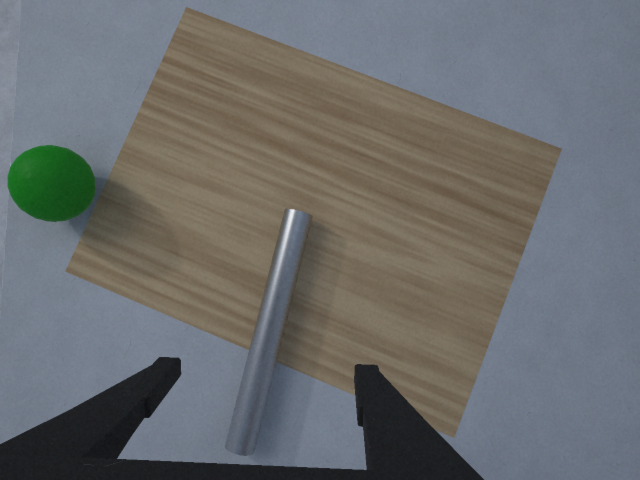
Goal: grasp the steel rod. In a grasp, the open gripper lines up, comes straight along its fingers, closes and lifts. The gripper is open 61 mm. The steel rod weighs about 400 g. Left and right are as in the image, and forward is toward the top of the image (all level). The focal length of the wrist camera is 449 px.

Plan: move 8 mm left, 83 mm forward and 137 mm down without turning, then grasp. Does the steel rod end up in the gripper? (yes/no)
no

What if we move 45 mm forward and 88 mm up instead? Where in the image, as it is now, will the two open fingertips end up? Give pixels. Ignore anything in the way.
(15, 187) and (376, 196)

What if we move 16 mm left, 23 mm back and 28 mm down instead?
(164, 410) and (312, 416)

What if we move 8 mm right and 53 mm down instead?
(236, 346) and (366, 350)

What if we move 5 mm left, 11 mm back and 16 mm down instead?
(180, 387) and (338, 393)

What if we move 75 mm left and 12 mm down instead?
(0, 359) and (157, 365)

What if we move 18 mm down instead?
(196, 358) and (352, 364)

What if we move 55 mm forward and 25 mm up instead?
(159, 200) and (356, 205)

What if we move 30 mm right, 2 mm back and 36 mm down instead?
(277, 356) and (419, 361)
